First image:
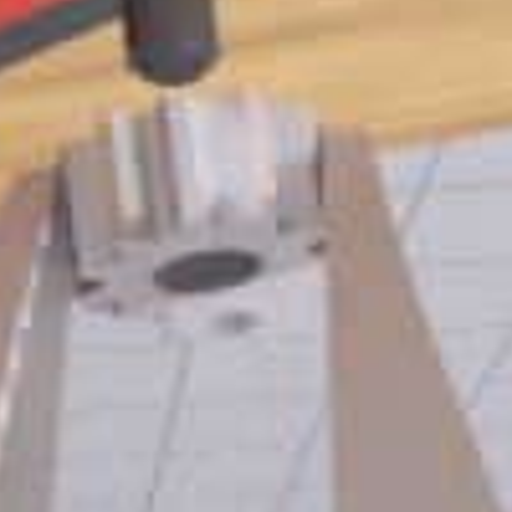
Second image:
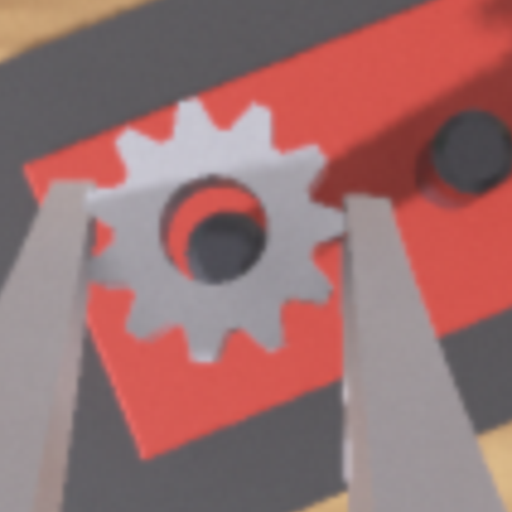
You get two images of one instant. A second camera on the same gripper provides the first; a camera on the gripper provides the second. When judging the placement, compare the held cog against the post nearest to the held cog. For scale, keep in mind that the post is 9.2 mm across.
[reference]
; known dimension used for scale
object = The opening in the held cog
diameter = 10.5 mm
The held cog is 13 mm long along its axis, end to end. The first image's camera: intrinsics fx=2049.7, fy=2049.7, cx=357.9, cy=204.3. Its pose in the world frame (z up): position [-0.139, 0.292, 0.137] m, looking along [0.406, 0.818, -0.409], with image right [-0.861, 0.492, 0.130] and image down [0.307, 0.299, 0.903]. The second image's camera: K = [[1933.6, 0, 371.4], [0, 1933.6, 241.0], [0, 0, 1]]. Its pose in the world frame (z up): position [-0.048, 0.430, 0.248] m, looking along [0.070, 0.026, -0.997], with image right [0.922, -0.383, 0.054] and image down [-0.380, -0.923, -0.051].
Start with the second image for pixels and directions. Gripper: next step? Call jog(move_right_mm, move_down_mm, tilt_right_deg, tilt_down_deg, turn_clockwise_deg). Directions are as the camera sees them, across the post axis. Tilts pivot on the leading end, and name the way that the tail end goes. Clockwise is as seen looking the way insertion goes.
jog(0.5, 1.0, 2, 1, 0)

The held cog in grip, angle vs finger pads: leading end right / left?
Right
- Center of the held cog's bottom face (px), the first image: (190, 149)
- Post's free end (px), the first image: (174, 71)
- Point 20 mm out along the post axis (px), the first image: (195, 262)
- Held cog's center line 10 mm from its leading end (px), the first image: (204, 245)
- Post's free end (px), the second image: (227, 252)
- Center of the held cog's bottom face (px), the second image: (221, 239)
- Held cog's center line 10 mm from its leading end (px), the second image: (215, 231)
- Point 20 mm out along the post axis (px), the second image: (223, 242)
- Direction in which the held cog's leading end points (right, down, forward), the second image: [-0.02, 0.07, 1.00]
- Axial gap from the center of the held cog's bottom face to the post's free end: 8.0 mm
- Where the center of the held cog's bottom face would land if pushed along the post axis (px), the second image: (223, 243)
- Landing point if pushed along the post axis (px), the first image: (182, 74)
